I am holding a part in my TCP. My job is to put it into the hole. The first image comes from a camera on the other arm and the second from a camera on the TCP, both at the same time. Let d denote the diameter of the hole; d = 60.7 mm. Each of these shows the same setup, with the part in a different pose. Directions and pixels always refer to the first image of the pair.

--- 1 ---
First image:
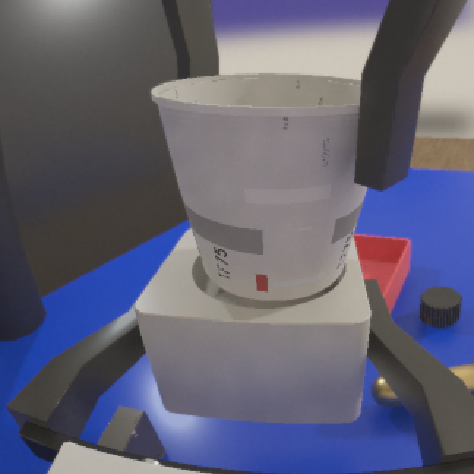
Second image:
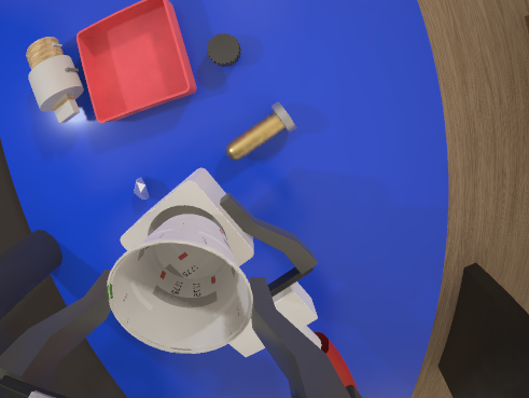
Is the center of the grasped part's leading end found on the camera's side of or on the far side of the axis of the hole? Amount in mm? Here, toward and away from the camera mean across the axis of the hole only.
Camera's side, 3 mm
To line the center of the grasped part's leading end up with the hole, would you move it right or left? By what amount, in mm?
Left, 2 mm

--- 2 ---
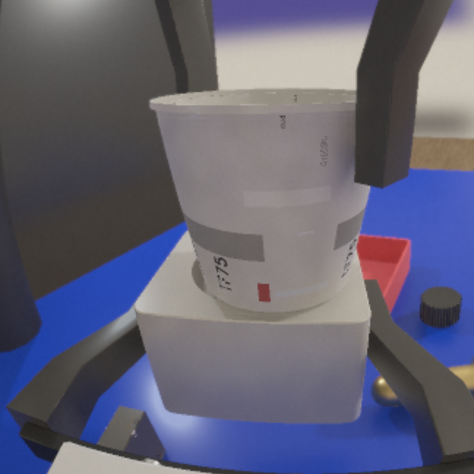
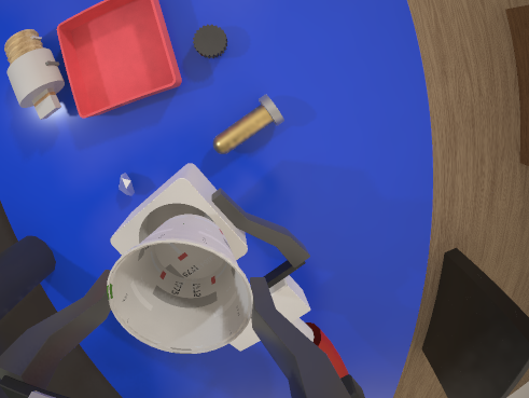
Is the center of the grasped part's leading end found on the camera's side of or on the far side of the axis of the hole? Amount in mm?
Camera's side, 8 mm
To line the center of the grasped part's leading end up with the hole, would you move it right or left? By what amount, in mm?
Left, 3 mm

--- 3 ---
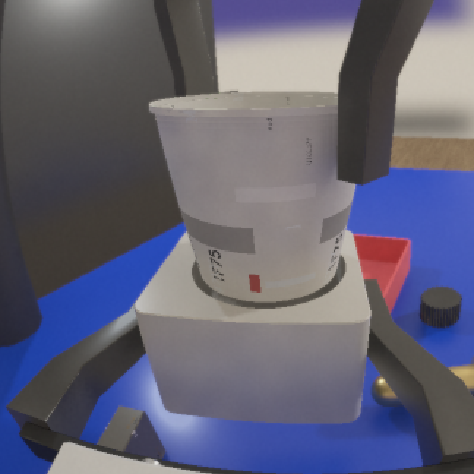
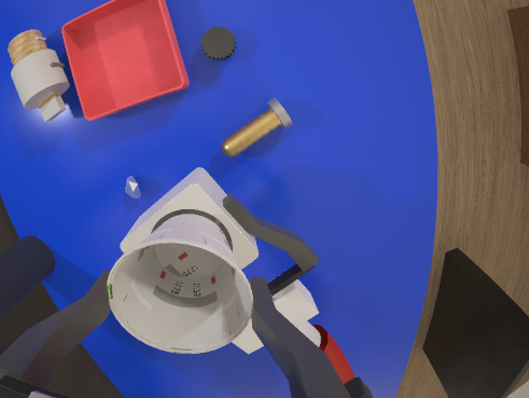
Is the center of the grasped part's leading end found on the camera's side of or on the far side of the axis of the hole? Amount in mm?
0 mm
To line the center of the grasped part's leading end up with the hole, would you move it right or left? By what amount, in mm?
0 mm

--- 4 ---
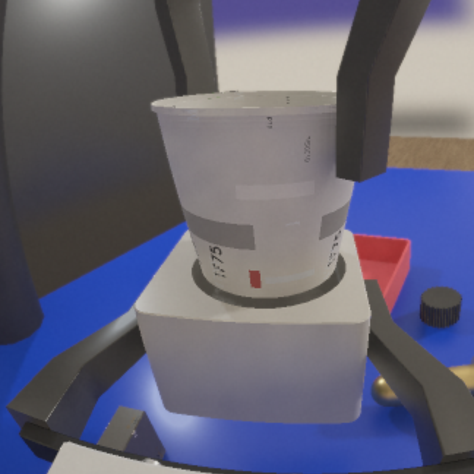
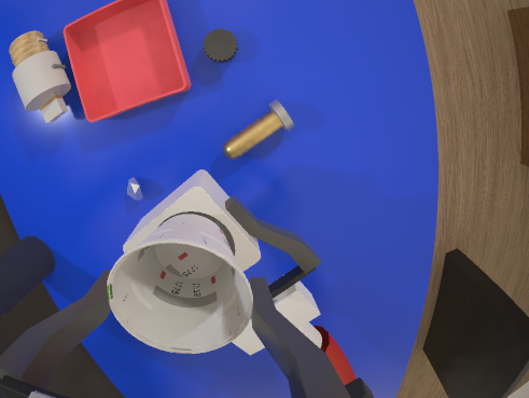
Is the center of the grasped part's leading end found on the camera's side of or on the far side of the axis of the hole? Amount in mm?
Far side, 3 mm
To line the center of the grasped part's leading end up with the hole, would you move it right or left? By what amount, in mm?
0 mm

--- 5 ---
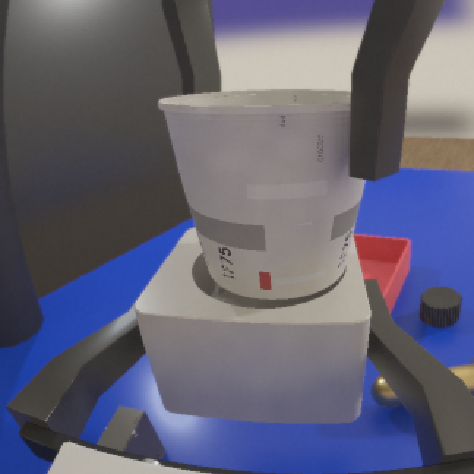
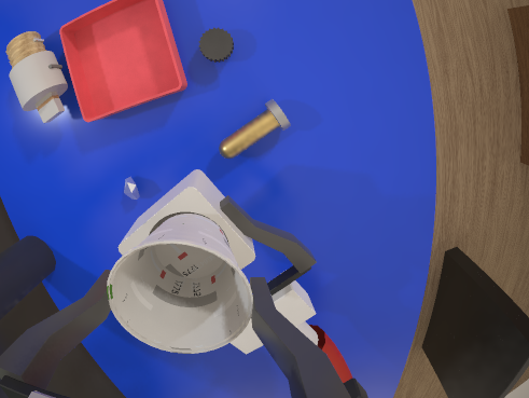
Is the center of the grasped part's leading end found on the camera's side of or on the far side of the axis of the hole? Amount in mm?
0 mm
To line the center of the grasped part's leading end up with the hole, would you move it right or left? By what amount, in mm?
Left, 3 mm
